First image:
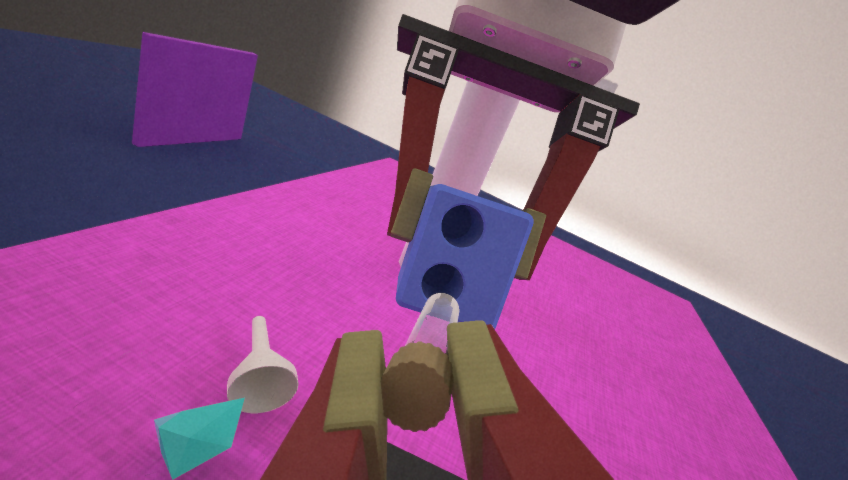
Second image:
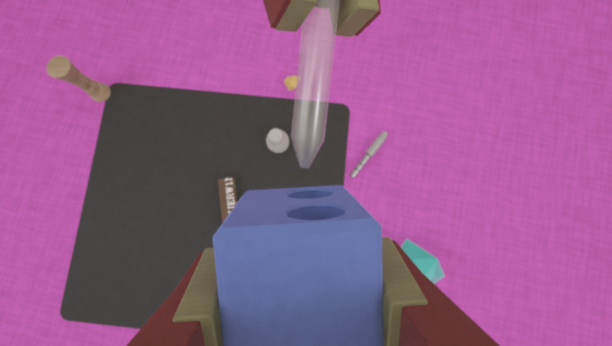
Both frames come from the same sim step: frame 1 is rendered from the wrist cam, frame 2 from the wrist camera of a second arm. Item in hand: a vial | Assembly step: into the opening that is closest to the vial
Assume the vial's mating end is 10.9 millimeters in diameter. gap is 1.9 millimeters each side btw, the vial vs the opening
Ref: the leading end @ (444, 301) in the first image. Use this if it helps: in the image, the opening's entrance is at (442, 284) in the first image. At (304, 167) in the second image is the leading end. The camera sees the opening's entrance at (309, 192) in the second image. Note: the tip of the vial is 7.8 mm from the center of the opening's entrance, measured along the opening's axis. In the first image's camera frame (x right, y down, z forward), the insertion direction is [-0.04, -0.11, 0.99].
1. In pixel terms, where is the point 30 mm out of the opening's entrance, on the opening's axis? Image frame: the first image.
(451, 308)
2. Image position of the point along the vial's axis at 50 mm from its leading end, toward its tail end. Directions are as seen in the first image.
(424, 364)
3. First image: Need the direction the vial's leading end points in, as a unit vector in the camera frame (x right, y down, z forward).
[0.14, -0.13, 0.98]
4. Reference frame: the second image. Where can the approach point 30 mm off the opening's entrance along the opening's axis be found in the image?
(305, 97)
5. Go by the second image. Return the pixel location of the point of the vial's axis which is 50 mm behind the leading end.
(321, 12)
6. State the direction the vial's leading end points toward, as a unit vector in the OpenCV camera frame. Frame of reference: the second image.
[-0.11, 0.99, 0.07]
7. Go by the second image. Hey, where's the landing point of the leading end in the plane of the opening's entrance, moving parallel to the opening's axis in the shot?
(305, 190)
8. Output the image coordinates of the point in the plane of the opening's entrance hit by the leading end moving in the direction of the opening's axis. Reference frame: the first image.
(442, 295)
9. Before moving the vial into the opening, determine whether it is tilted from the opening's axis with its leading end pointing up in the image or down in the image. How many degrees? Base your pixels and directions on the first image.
up, 1°
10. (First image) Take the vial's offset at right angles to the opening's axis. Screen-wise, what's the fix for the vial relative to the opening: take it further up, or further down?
Take it further up on the screen.
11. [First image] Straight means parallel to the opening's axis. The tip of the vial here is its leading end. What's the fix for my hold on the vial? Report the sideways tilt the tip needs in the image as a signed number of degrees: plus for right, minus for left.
-10°
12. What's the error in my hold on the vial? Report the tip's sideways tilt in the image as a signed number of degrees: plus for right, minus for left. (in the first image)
10°
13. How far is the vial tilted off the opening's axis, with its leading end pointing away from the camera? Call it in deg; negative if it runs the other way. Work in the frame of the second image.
-4
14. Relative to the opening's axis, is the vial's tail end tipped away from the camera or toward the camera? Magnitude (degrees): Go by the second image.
away, 4°
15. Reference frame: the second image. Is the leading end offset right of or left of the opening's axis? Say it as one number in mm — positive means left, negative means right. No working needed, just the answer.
1.4
